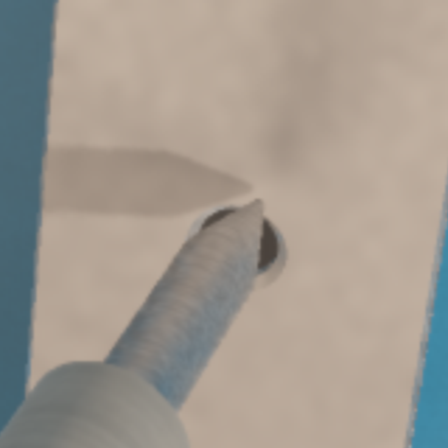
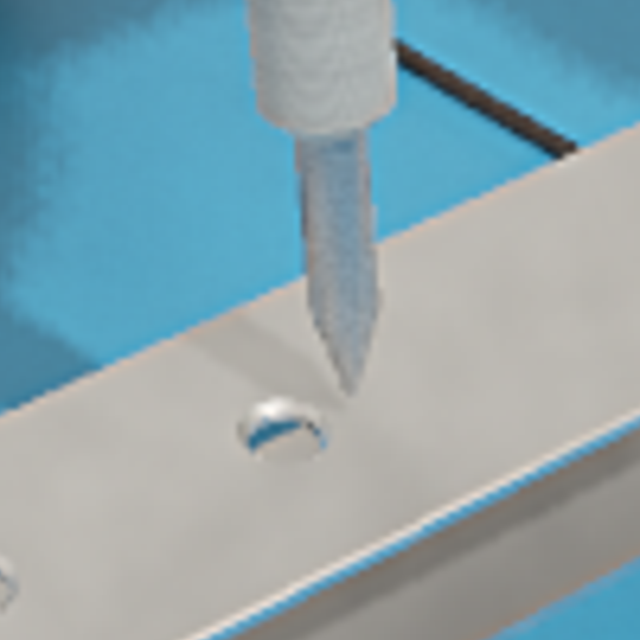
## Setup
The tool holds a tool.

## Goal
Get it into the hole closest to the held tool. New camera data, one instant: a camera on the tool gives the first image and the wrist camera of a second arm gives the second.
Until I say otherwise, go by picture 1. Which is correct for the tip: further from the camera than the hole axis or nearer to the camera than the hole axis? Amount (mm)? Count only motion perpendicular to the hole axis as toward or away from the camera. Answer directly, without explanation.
6.0 mm nearer
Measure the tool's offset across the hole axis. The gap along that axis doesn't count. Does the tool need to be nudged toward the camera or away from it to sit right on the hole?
Away from it
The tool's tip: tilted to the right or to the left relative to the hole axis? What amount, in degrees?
9 degrees right
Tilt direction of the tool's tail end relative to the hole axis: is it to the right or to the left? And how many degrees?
9 degrees left
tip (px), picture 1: x=258, y=204
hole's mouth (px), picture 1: x=236, y=249
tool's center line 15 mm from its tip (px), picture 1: x=184, y=319
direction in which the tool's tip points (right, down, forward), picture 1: [0.34, -0.32, 0.88]
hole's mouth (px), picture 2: x=284, y=431
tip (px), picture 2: x=352, y=395
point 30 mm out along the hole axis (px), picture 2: x=290, y=137
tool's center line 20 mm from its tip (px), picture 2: x=334, y=185
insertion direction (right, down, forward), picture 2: [0.00, 0.74, 0.67]
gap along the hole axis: 2.1 mm
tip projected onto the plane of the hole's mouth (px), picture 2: x=351, y=414
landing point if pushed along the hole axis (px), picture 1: x=264, y=188
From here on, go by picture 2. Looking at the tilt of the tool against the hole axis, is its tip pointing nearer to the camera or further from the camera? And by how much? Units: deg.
7 degrees nearer
